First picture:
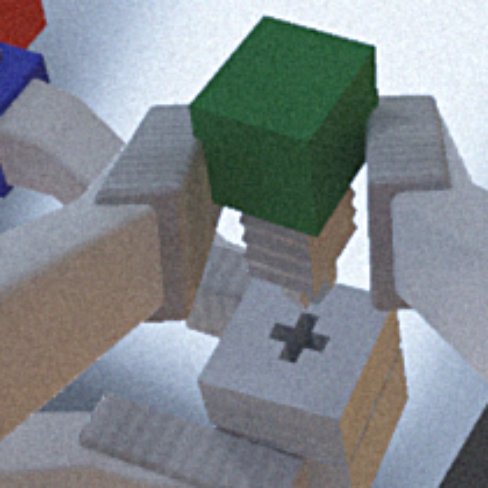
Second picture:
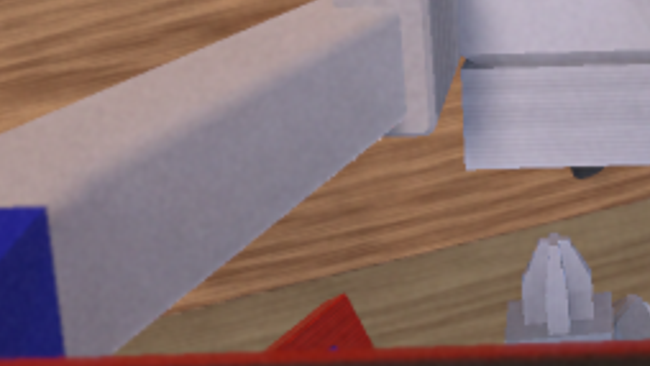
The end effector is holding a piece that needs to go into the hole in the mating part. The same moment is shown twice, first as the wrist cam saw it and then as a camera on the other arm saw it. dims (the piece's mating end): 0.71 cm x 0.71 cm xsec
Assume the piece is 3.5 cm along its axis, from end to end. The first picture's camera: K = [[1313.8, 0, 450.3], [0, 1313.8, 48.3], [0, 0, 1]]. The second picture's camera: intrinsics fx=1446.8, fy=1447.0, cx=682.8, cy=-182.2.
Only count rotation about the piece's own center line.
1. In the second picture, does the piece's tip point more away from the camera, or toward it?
Toward

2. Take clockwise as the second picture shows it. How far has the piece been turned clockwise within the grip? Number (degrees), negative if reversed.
-26

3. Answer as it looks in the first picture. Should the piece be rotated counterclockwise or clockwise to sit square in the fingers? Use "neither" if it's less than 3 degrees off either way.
Counterclockwise
